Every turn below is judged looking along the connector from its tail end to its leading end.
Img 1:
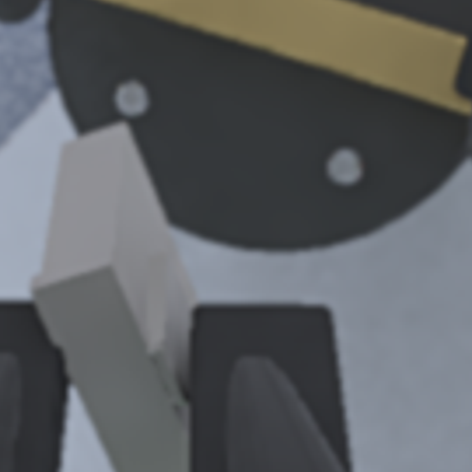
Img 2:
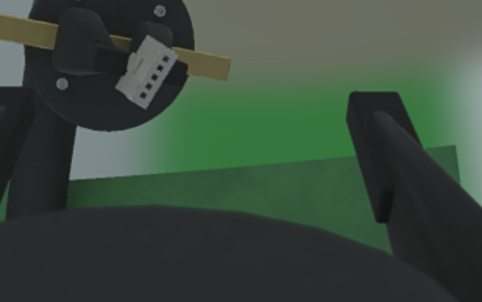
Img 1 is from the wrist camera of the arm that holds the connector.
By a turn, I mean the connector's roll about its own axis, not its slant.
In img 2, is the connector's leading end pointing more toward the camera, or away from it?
Toward
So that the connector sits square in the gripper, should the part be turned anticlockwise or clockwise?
Clockwise
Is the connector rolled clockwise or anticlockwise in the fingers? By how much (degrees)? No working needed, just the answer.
Anticlockwise, 21 degrees
